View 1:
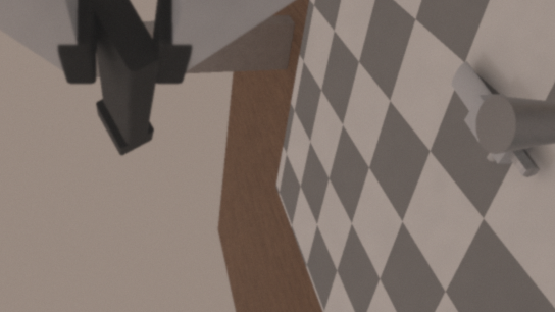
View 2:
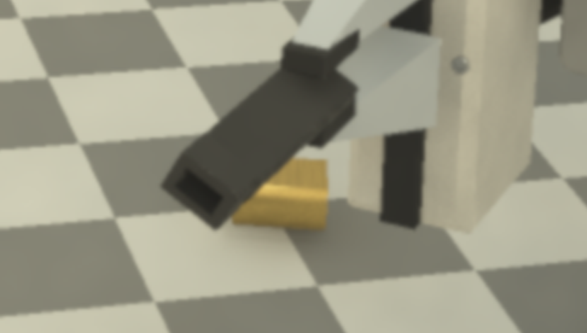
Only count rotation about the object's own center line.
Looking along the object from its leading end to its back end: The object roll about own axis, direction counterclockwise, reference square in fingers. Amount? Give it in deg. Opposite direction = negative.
-28
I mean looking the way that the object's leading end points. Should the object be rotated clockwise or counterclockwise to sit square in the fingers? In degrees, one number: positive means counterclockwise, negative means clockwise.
-28
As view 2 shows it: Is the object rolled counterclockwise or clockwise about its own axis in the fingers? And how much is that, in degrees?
clockwise, 28 deg
